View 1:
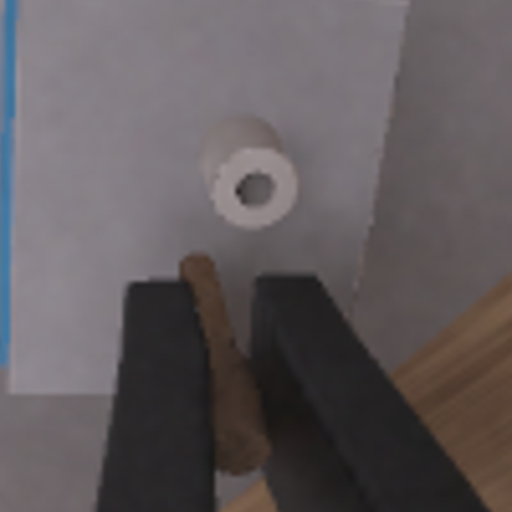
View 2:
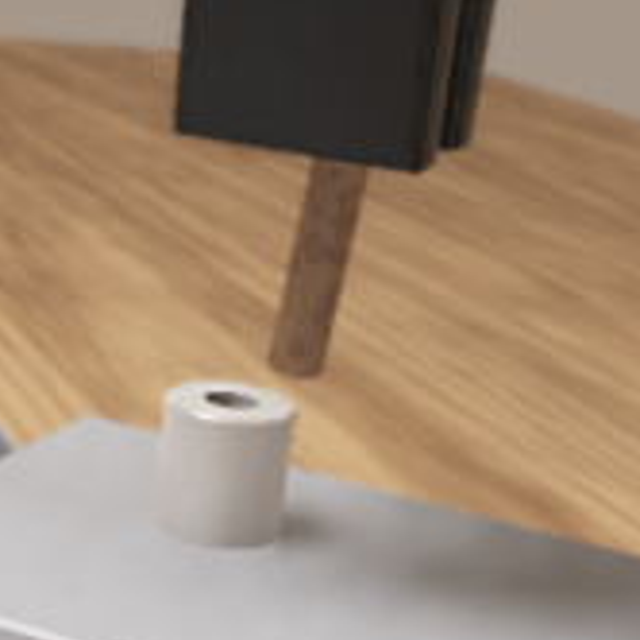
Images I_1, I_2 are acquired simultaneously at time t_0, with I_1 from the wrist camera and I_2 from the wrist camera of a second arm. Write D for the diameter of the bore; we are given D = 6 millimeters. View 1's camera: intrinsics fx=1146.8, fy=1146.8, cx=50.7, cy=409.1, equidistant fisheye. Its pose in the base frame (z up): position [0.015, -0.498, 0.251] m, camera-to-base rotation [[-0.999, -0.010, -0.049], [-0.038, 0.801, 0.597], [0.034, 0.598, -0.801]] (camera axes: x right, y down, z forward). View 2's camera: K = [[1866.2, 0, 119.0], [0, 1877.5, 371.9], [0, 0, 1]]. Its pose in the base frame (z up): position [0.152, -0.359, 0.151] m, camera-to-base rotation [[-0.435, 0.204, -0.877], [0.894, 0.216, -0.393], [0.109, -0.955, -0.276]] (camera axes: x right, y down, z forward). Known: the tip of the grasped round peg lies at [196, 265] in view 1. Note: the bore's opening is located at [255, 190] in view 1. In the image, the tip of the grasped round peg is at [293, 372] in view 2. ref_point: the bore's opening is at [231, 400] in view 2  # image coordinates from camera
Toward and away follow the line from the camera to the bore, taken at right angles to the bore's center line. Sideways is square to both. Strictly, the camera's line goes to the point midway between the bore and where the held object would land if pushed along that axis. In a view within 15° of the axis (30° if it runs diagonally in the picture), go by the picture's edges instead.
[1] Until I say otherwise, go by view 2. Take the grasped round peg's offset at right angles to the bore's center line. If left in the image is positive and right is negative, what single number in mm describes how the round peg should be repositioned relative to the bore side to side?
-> +5.8 mm
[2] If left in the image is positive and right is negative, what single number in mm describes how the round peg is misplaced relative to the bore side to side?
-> -5.8 mm
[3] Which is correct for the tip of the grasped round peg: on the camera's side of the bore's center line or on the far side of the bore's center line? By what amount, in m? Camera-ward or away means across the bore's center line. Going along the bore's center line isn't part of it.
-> 0.0119 m to the camera's side
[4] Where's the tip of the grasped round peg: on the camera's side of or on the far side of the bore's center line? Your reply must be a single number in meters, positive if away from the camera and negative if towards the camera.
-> -0.0119
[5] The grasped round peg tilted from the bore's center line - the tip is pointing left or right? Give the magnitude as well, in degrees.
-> 5° left
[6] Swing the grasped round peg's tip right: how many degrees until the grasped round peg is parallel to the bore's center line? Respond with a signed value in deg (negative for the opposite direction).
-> +5
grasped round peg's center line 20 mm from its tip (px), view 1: [216, 348]
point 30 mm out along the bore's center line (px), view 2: [269, 113]
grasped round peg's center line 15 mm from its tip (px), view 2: [327, 223]
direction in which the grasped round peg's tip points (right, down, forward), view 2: [-0.19, 0.94, 0.30]
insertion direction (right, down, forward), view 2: [-0.11, 0.95, 0.28]
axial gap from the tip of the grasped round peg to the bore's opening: 0.0071 m
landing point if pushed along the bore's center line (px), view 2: [283, 442]
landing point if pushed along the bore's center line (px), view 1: [189, 242]
